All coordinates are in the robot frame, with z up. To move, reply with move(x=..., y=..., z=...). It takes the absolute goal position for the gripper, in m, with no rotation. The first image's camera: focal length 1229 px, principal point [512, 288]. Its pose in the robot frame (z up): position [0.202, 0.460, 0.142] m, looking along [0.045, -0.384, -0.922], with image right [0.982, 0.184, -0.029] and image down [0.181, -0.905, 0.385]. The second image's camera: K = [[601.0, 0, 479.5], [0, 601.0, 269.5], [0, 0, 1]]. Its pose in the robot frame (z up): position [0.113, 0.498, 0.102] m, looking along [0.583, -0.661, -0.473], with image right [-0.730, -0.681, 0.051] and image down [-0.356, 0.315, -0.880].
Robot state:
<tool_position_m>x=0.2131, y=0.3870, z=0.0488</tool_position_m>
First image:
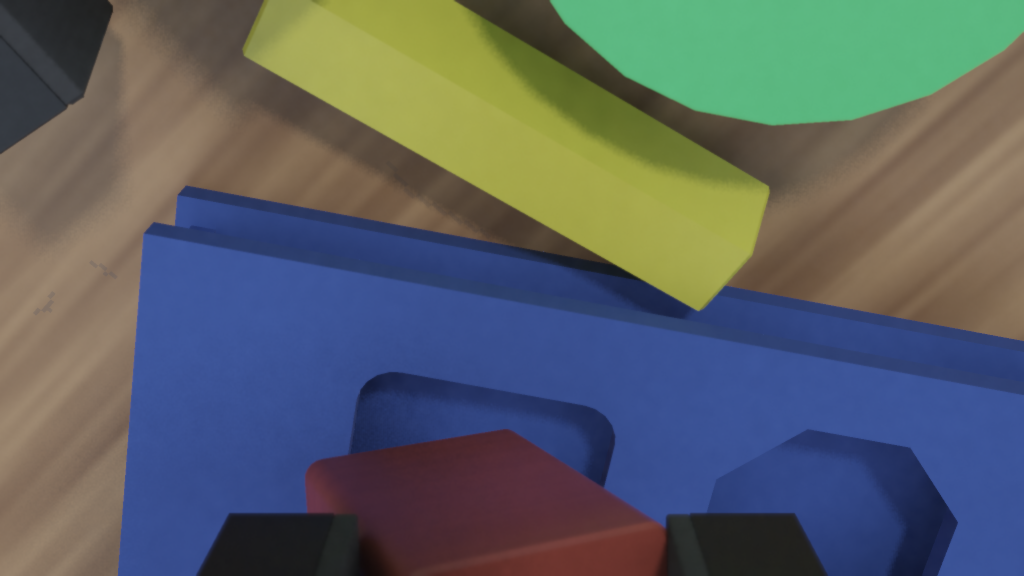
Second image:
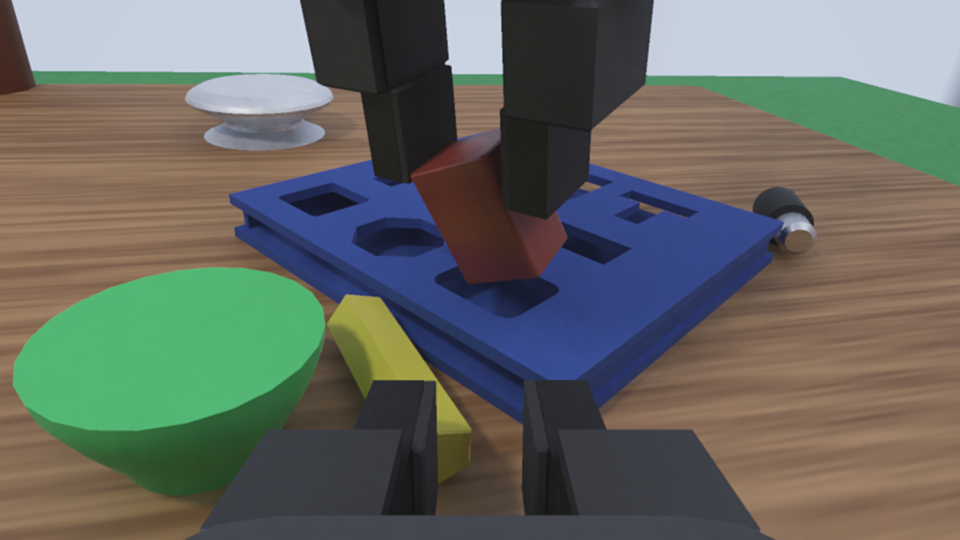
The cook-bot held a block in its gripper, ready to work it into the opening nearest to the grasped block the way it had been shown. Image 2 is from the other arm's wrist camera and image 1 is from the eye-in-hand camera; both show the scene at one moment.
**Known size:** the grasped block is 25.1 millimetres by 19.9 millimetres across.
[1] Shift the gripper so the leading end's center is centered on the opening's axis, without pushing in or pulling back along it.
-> move(x=0.2186, y=0.3886, z=0.0488)
